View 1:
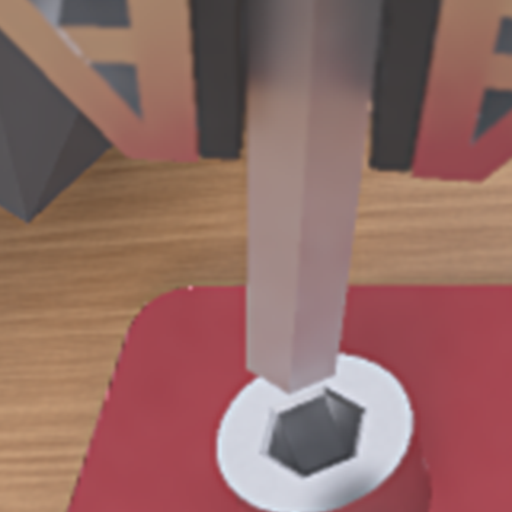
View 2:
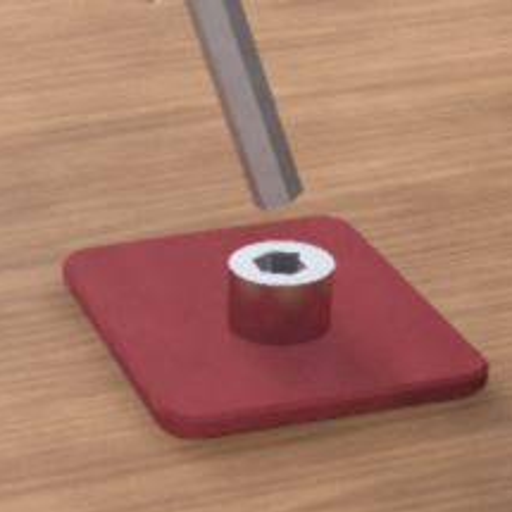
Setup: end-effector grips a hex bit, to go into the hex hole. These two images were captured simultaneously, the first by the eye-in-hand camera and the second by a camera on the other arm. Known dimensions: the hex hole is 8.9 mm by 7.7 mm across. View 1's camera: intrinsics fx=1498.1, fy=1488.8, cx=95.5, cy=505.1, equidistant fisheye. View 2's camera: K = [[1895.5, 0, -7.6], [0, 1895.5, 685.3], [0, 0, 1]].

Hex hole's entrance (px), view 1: (313, 431)
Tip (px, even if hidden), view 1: (292, 352)
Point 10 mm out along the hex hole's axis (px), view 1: (285, 357)
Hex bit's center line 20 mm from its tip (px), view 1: (301, 223)
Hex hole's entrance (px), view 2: (281, 262)
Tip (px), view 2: (280, 201)
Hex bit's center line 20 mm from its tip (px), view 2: (239, 82)
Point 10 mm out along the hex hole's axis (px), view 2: (284, 204)
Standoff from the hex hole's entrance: 10.7 mm
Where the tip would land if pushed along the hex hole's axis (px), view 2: (277, 263)
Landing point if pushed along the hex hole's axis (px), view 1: (321, 430)
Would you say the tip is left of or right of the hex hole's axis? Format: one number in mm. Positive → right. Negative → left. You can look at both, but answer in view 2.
-0.7
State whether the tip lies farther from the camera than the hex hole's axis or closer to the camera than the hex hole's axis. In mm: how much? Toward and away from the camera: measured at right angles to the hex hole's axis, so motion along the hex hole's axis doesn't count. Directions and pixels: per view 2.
0.4 mm closer
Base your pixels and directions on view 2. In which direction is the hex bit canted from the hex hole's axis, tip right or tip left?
Right
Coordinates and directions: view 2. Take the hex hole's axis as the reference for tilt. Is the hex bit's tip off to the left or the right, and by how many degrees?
The right, 21°
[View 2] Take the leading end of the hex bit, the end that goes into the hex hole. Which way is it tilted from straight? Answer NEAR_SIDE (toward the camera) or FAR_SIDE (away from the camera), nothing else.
NEAR_SIDE
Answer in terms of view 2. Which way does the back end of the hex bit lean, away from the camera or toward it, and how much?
Away from the camera, 4 degrees.
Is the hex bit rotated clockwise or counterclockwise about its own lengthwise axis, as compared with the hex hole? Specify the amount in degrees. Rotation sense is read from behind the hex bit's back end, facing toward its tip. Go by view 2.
6° counterclockwise
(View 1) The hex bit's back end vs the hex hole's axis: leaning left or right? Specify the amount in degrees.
11° right
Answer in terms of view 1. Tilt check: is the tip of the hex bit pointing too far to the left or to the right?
left
